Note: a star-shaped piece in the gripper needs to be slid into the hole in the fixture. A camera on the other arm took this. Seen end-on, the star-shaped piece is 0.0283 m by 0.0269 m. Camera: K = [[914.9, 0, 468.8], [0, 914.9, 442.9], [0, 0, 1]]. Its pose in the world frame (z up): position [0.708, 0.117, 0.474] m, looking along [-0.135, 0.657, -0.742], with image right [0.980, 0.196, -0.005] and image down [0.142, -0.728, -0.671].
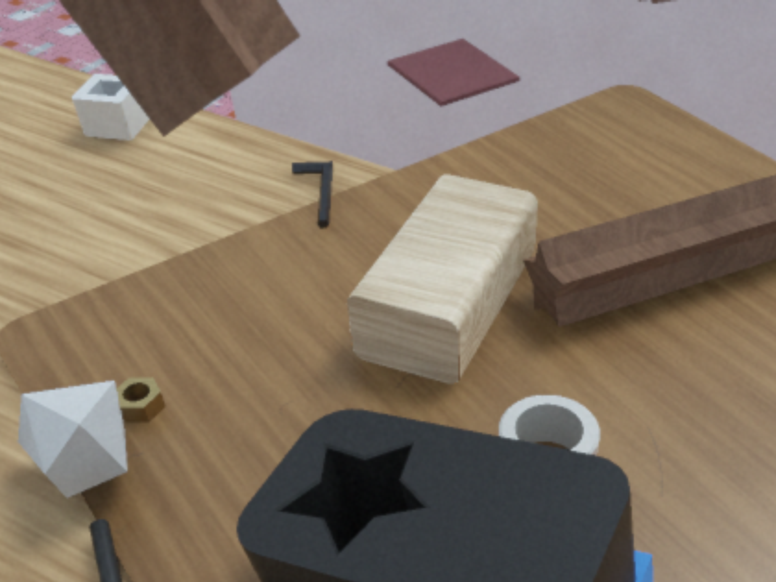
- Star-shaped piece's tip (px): (226, 89)
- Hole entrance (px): (355, 488)
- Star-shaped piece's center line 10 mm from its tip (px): (186, 32)
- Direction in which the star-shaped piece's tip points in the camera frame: [0.52, 0.72, 0.45]
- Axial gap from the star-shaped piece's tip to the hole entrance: 95.1 mm
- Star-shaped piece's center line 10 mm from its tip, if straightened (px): (204, 26)
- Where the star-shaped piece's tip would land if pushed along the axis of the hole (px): (367, 486)
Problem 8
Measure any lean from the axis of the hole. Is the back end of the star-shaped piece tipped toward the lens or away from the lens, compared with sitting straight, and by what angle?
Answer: Away from the lens, 17°
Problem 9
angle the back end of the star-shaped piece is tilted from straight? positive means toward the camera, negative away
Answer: -17°
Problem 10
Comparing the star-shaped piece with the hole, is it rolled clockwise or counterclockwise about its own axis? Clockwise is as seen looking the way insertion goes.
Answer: Clockwise
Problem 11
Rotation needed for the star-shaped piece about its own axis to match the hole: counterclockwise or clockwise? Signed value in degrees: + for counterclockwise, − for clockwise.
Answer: 27
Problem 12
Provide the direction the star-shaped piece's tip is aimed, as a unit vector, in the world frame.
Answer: [0.55, -0.13, -0.82]
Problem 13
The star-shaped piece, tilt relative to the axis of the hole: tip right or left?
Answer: Right
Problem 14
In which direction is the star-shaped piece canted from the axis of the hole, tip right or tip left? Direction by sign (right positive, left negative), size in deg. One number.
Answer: 17
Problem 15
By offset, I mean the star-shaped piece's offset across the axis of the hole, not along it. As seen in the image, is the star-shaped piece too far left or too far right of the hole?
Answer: Too far right
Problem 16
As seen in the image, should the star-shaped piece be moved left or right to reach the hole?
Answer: Left
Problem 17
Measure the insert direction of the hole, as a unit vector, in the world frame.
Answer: [0.17, -0.04, -0.98]
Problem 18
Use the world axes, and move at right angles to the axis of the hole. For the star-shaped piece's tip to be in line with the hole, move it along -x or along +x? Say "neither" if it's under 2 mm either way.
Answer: -x
